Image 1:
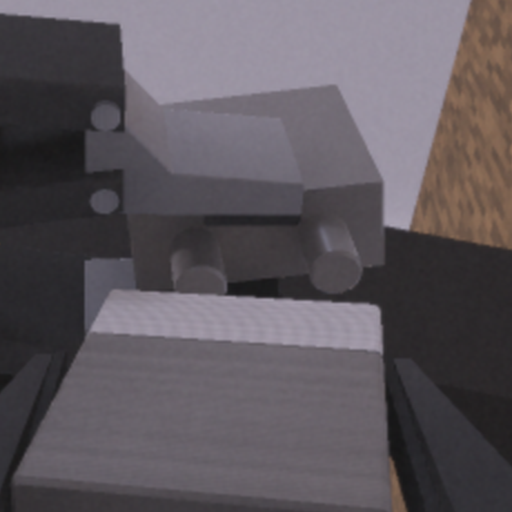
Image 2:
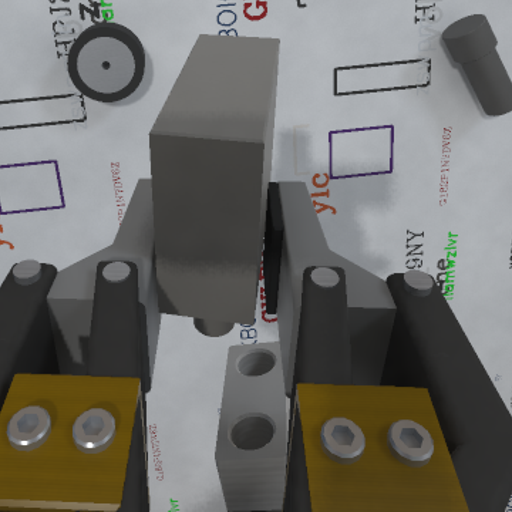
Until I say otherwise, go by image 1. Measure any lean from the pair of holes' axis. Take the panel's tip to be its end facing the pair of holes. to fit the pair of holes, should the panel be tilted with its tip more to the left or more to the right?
left
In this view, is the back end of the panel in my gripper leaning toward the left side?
Yes
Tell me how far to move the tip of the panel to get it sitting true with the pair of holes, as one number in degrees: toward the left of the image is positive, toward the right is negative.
15°
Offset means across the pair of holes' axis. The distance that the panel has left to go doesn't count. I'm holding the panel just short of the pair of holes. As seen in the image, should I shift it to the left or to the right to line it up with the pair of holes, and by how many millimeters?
To the left, 2 mm
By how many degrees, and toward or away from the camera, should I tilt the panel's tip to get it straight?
11 degrees, toward the camera.
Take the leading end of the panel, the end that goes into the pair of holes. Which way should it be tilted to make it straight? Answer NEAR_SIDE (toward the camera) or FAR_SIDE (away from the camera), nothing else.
NEAR_SIDE
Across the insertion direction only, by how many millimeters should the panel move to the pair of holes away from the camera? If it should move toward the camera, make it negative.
-2 mm
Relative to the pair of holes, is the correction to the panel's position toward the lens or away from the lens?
Toward the lens
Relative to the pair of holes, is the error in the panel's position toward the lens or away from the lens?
Away from the lens
